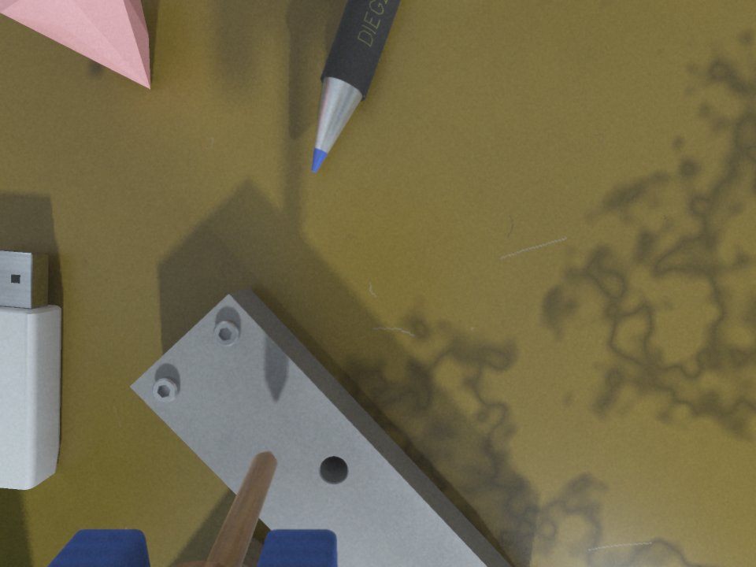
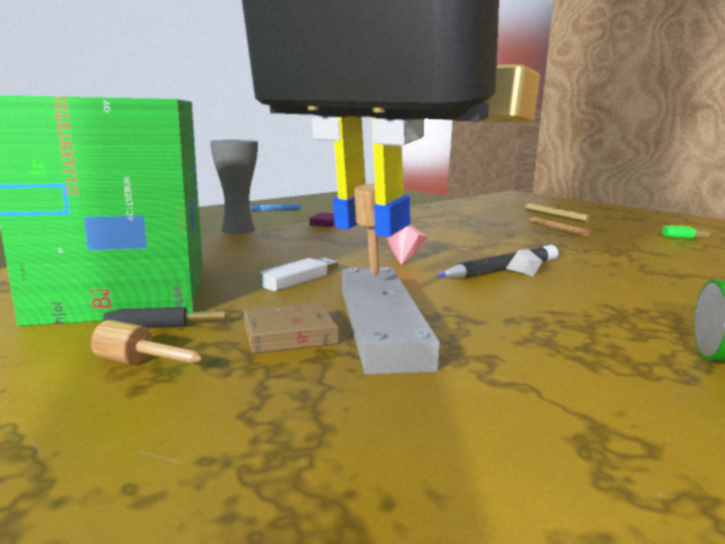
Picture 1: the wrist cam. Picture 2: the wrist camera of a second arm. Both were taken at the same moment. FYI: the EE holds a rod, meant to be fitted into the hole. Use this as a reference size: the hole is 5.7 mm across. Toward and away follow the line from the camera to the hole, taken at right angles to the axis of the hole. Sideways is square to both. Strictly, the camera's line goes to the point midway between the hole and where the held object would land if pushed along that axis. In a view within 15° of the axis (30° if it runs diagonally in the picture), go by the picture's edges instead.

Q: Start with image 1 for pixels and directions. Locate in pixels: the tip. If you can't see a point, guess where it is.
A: (268, 453)
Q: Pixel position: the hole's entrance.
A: (333, 470)
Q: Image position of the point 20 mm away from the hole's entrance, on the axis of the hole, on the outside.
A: (318, 541)
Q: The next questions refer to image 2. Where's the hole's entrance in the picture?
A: (388, 292)
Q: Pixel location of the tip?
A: (375, 275)
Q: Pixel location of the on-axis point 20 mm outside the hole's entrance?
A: (390, 252)
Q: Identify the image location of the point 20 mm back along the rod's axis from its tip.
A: (373, 238)
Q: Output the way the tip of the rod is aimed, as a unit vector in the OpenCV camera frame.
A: [0.06, 0.92, 0.39]
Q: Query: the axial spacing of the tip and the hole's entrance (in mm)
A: 5
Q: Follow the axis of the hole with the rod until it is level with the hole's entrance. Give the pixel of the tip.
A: (374, 284)
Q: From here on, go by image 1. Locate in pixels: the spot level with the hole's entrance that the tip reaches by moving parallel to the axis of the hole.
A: (275, 441)
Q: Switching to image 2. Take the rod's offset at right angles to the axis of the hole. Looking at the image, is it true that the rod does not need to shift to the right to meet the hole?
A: No
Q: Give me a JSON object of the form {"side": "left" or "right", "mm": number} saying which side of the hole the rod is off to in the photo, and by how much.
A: {"side": "left", "mm": 7}
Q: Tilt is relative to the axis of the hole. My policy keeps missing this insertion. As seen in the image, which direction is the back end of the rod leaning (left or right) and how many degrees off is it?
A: Left, 4 degrees
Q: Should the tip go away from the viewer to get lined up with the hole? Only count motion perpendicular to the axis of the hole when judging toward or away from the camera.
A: No
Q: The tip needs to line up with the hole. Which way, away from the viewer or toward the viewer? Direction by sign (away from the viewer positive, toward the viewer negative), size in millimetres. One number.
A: -11
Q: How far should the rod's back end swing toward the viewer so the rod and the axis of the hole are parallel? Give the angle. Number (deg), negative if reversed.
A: -8
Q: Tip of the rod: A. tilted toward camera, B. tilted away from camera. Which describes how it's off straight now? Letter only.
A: B
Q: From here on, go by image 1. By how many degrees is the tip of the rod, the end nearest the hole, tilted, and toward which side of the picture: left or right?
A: 4° to the left
